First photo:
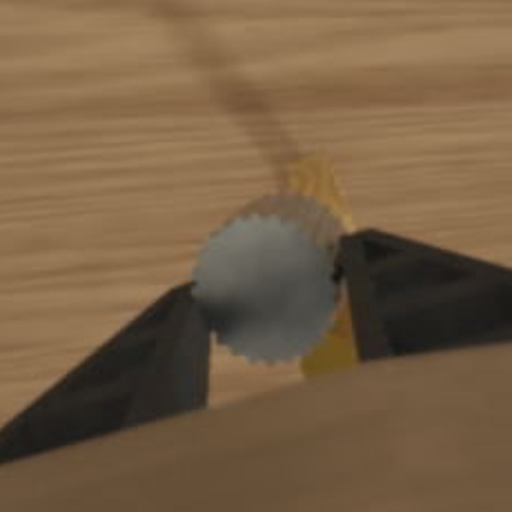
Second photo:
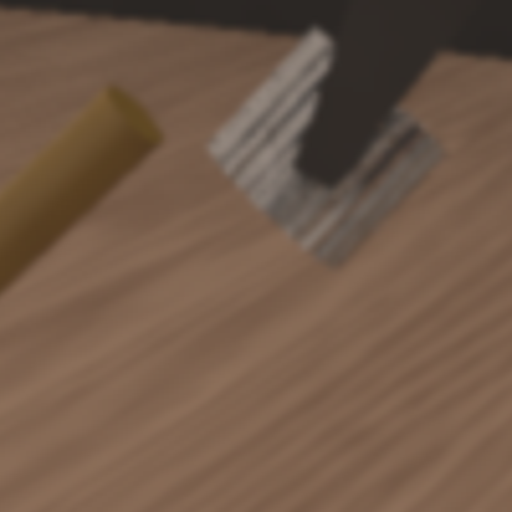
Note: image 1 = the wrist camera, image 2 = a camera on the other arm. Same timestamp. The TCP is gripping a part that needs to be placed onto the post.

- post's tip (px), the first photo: (328, 362)
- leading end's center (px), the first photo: (289, 254)
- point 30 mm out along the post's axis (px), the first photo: (322, 452)
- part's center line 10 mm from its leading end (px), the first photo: (273, 275)
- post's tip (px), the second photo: (135, 114)
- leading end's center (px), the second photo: (273, 207)
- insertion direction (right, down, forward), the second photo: [-0.64, 0.65, 0.41]
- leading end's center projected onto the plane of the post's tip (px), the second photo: (246, 231)
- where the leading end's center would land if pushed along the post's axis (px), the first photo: (291, 249)
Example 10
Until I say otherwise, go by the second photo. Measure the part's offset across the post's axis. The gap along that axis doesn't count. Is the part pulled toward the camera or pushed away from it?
pushed
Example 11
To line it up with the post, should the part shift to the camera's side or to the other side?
the camera's side
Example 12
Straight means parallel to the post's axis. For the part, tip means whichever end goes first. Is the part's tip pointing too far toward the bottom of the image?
Yes
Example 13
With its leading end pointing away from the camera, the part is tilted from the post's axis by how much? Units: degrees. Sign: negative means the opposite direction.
-9
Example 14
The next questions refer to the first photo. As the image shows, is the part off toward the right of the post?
No
